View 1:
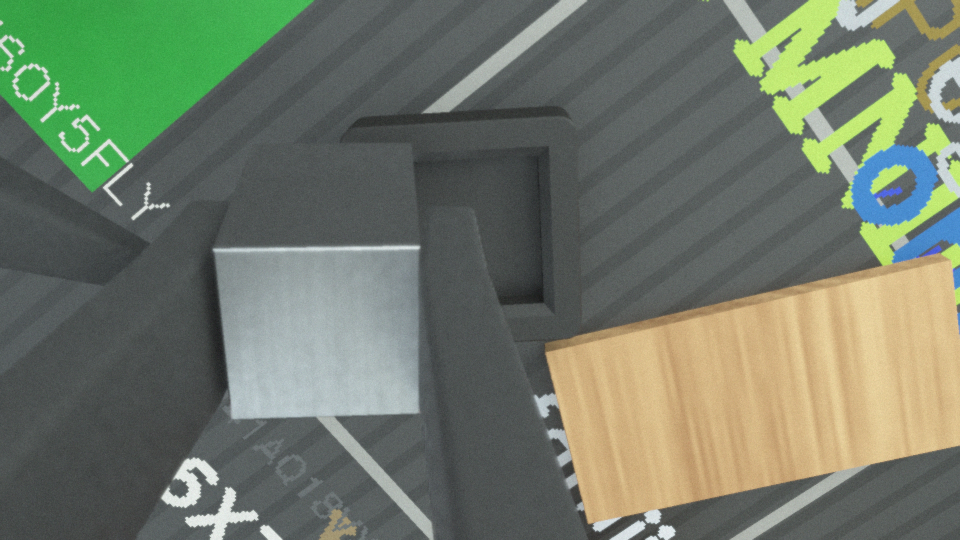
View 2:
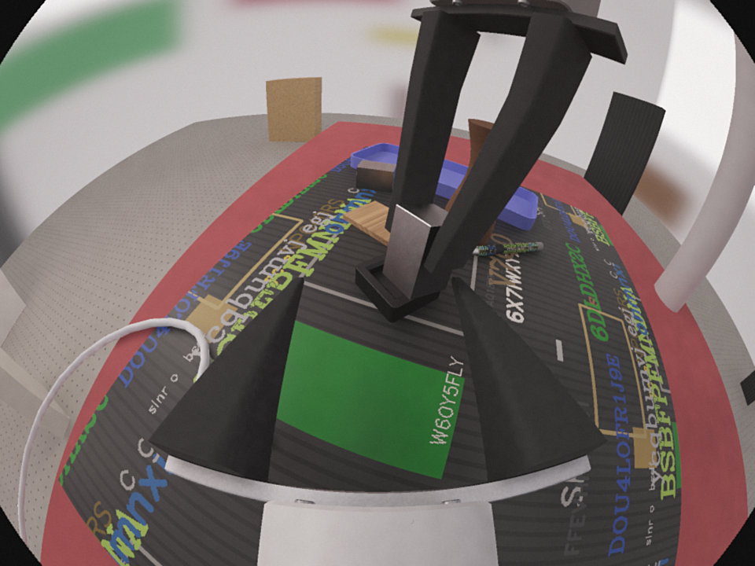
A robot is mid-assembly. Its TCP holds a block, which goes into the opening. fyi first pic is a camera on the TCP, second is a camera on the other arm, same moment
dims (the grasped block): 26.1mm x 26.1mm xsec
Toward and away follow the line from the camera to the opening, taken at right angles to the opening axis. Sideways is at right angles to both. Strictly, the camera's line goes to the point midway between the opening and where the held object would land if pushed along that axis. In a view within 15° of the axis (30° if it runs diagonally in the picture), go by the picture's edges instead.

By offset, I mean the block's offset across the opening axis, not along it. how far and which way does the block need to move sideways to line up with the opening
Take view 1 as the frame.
23.2 mm right
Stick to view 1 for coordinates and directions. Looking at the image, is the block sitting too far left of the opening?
Yes
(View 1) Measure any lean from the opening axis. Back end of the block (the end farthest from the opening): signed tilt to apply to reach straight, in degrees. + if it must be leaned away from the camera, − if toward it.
-7°
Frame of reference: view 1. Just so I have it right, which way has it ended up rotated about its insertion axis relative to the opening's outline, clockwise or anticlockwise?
Clockwise
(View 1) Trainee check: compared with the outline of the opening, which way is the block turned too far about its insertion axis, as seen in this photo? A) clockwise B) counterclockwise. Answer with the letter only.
A
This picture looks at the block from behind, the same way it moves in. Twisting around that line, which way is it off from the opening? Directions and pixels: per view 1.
Clockwise.
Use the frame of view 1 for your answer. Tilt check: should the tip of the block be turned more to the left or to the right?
right
